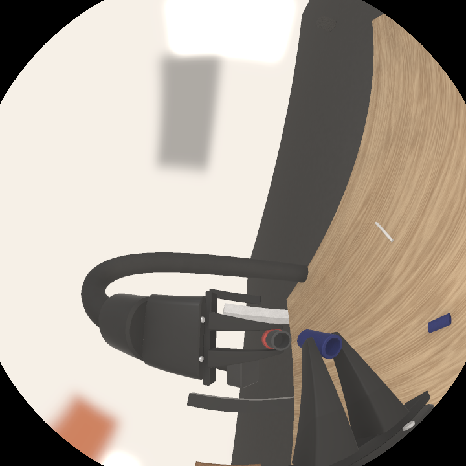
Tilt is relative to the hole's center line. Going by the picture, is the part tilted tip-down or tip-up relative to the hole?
tip-up
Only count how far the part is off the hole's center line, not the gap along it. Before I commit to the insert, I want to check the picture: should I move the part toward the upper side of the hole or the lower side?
Move it toward the lower side in the picture.
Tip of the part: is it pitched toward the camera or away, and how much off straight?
Toward, 2.7°
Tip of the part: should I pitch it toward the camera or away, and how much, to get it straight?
Away, 2.7°
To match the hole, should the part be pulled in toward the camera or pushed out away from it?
Pulled in
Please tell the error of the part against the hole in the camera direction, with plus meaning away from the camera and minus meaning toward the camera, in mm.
+4.3 mm
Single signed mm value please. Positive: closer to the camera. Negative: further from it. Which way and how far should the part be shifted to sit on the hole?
4.3
